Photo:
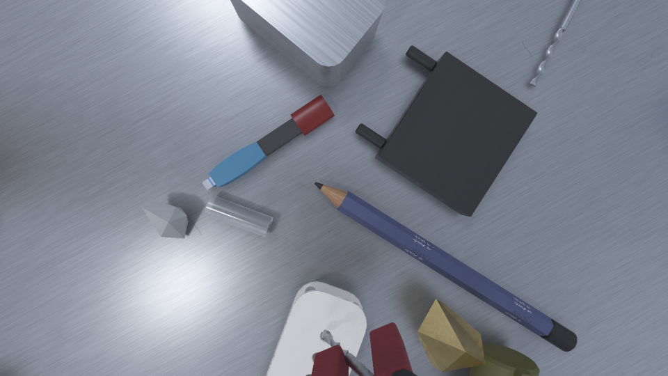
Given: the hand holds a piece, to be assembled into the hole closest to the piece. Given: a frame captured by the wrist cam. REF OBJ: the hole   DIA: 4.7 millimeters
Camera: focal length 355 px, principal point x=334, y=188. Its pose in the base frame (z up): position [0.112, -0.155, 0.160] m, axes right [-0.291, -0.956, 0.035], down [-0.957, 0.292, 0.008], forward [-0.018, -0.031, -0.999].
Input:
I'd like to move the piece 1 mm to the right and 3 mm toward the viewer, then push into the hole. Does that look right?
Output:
Not yet. That move goes the wrong way. Tilt the piece's back end 16.5° to the left and 6.2° away from the viewer, pivoting on its leading end. Shift the piece 1 mm to the right and 3 mm away from the viewer. Then guide it straight in.

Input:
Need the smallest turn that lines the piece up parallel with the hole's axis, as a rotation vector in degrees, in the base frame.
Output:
[-18, -1, 0]

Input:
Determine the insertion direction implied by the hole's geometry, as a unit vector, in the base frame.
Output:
[0.00, 0.00, -1.00]

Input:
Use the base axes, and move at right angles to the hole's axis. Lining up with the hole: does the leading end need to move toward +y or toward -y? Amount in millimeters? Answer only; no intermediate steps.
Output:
0 mm
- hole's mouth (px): x=326, y=336
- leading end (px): x=323, y=333
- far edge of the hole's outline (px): x=326, y=342
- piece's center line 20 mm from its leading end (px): x=340, y=349
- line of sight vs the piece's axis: 23.1°
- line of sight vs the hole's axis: 23.1°
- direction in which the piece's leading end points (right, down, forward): [-0.31, 0.10, 0.94]
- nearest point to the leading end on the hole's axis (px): x=326, y=340
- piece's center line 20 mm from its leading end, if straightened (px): x=324, y=357
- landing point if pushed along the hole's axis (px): x=323, y=329
